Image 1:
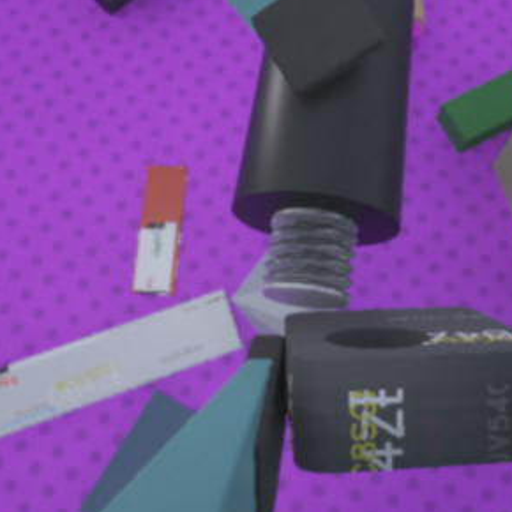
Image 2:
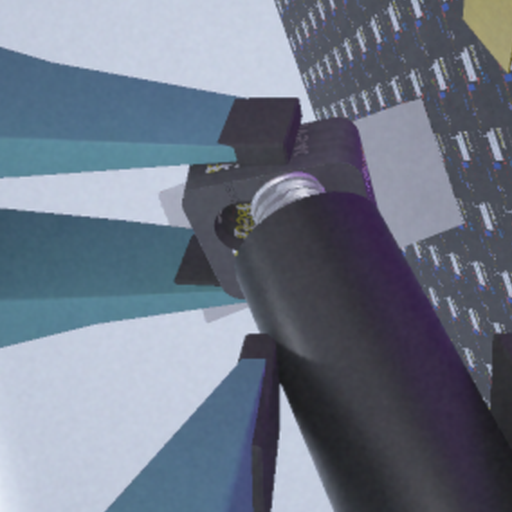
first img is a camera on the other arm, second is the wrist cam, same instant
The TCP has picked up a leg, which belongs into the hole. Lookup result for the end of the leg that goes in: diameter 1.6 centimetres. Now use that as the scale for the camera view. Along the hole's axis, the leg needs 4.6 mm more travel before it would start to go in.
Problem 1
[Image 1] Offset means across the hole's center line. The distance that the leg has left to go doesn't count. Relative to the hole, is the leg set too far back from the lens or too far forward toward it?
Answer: Too far back from the lens, 10 mm.

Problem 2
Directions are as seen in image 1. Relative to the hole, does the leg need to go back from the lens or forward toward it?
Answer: Forward toward the lens, 10 mm.

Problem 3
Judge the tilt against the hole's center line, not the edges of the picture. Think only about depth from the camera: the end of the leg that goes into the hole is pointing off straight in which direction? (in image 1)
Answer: Toward the camera

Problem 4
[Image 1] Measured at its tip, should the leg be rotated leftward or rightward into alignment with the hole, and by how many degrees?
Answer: Rightward, 7.6°

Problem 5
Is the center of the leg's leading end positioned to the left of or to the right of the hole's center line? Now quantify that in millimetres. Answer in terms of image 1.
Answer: 12 mm left
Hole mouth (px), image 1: (377, 337)
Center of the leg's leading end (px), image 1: (305, 300)
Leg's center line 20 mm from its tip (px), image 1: (319, 191)
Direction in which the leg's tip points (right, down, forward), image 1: [-0.12, 0.94, -0.32]
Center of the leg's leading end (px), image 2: (285, 198)
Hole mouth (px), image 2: (251, 228)
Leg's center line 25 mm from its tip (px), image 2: (331, 292)
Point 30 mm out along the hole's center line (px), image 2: (241, 337)
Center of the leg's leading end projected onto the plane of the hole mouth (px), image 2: (286, 184)
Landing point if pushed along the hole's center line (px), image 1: (305, 326)
